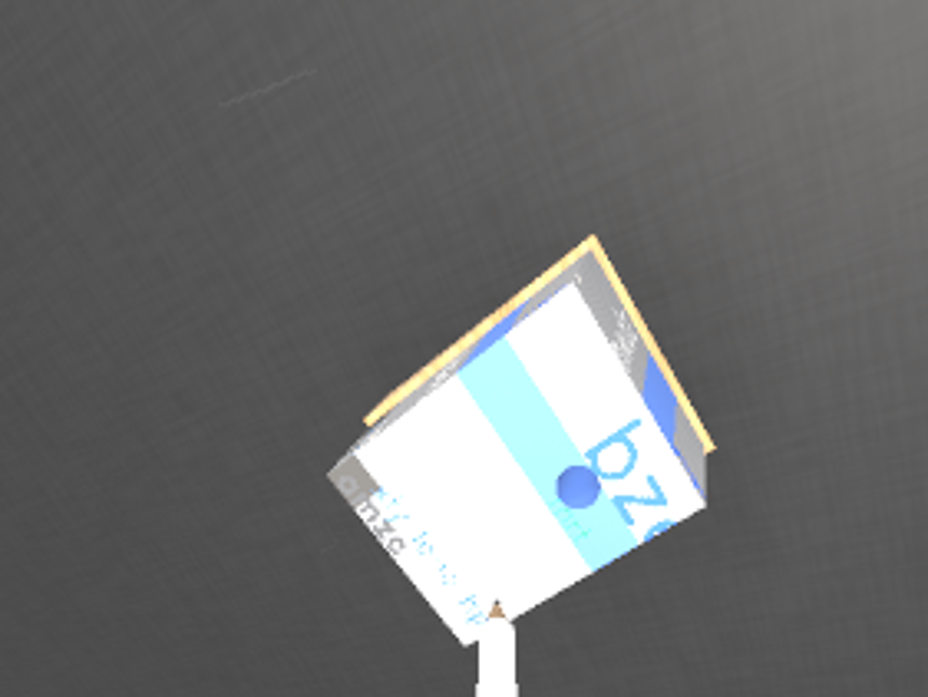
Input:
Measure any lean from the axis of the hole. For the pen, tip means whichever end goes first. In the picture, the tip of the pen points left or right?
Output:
left

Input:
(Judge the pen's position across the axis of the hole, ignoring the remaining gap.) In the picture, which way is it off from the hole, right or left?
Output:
left

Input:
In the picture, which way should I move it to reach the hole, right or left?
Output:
right

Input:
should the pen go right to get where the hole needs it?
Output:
yes

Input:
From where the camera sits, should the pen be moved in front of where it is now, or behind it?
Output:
in front

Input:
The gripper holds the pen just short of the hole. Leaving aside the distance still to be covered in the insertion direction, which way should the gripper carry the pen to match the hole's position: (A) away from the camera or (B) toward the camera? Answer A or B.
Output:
B

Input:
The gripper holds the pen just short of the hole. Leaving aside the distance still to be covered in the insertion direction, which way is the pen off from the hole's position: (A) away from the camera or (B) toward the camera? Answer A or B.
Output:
A
